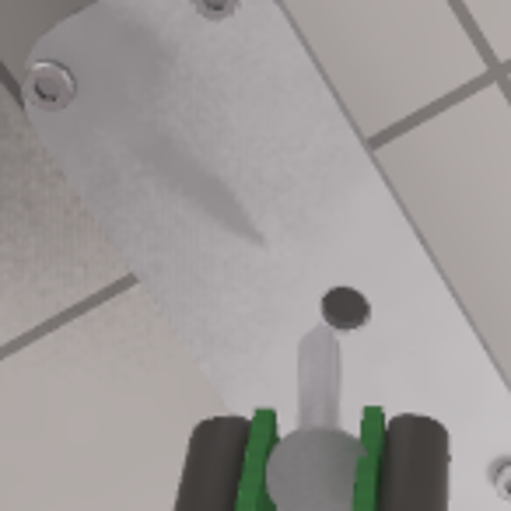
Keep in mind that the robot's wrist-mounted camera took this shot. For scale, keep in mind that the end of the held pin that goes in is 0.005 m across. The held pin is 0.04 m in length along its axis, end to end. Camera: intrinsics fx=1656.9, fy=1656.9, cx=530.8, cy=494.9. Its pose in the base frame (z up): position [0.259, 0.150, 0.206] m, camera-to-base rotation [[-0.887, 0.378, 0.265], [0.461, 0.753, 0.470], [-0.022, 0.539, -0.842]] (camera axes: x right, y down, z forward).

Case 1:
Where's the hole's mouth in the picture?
(343,310)

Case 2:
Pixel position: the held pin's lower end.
(319,325)

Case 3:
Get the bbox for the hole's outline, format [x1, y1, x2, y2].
[319, 288, 367, 332]

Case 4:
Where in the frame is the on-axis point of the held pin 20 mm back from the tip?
(319,393)

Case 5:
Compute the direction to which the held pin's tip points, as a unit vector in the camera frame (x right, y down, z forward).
[-0.11, -0.47, 0.87]

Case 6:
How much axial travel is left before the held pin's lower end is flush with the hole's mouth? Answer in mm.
9.6 mm

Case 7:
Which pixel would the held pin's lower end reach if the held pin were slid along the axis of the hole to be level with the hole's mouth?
(329,291)

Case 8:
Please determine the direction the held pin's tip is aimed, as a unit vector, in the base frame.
[0.15, 0.00, -0.99]

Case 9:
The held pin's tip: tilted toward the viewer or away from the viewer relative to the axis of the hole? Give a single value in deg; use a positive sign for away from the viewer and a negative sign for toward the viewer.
+6

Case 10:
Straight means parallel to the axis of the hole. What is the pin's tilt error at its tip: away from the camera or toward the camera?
The tip is off by 6° away from the camera.

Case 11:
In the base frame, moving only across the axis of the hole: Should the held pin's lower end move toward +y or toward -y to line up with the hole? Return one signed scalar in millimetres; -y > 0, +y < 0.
-3.2

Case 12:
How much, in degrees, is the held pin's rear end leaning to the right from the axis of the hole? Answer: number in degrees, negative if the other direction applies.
+6

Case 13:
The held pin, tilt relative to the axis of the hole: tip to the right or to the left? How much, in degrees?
6° left

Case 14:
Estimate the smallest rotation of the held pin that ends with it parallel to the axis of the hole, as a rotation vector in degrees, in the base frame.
[0, 9, 0]

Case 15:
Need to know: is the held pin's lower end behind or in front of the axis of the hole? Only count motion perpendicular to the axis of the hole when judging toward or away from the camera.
in front
